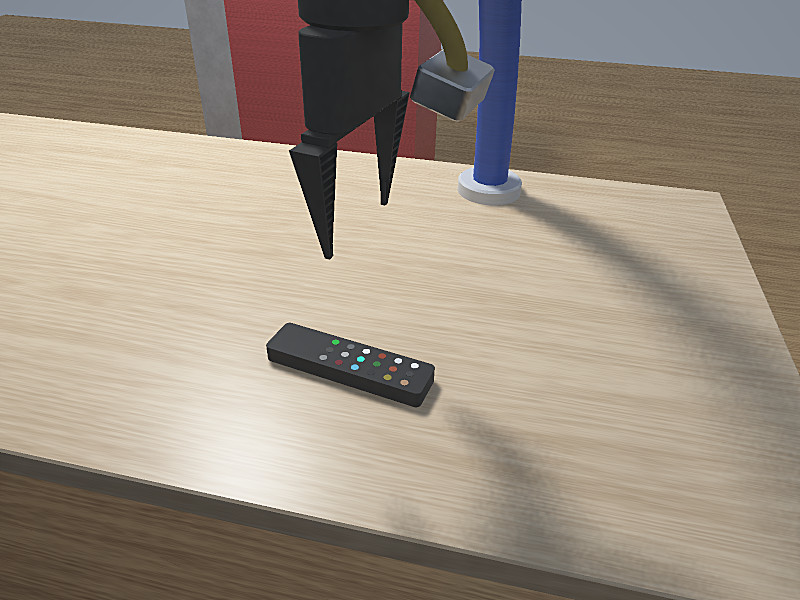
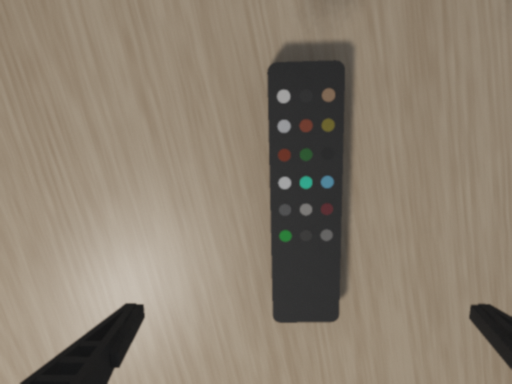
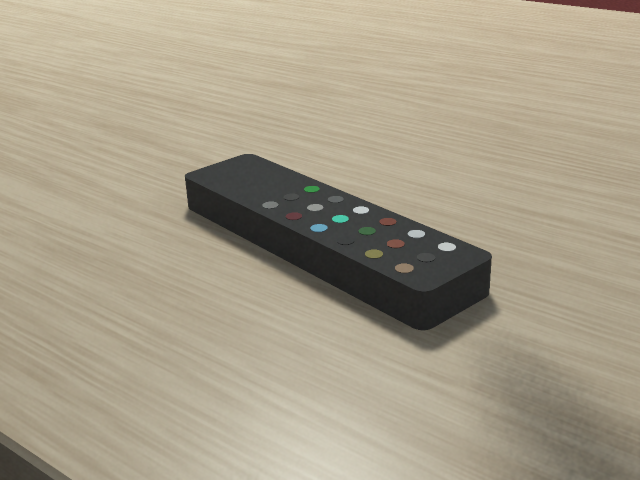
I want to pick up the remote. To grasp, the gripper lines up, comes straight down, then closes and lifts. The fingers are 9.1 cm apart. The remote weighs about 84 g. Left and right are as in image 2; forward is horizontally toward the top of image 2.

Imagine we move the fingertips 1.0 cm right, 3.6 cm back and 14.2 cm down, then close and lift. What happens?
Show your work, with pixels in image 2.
Open fingertips: (227, 242) and (373, 242)
Their height above the table: 0.3 cm
Way in: clear.
The fingers overlap it by 1.4 cm from their tips.
Width at the pads: 4.0 cm
Once gripped, the pads press on it head-on.
Weight: about 84 g
Center of mass: (304, 198), 3.0 cm horizontally from the middle of where it's gripped
The pads can hold that.
Answer: It's held firmly, and lifts cleanly.
